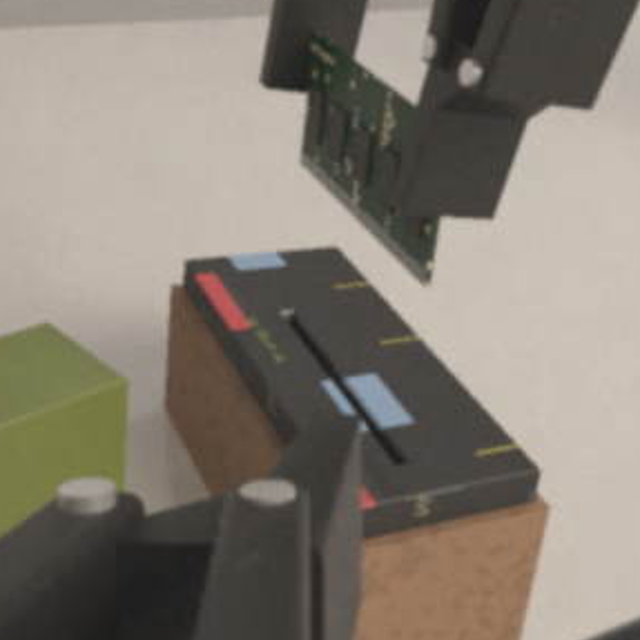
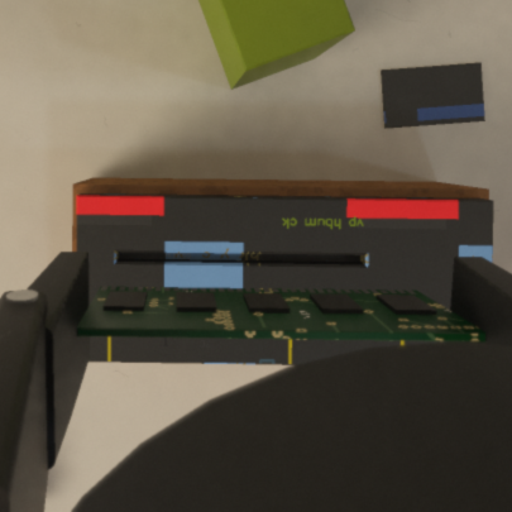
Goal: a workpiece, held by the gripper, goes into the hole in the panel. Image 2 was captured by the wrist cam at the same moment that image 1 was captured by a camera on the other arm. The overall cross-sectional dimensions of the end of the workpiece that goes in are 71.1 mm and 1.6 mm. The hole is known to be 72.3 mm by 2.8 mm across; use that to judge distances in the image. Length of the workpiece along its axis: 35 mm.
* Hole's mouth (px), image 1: [339, 380]
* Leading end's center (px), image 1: [358, 220]
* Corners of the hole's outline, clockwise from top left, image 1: [282, 313], [292, 312], [406, 460], [395, 463]
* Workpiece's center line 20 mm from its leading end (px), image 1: [368, 141]
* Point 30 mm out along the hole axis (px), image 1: [352, 275]
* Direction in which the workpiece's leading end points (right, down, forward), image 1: [-0.14, 0.90, 0.41]
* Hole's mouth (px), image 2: [240, 258]
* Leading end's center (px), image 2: [258, 291]
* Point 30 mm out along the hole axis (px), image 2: [250, 278]
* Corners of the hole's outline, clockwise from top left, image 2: [117, 252], [364, 255], [364, 265], [117, 261]
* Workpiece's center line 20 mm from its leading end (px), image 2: [269, 313]
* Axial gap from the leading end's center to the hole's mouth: 44.4 mm
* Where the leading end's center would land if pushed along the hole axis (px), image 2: [242, 259]
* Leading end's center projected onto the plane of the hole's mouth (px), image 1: [338, 379]
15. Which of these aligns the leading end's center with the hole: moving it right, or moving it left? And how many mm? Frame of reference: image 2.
0.5 mm left
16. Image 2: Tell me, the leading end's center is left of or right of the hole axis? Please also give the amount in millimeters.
0.5 mm right
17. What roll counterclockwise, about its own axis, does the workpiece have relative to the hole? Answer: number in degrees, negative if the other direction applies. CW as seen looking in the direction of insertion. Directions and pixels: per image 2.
0
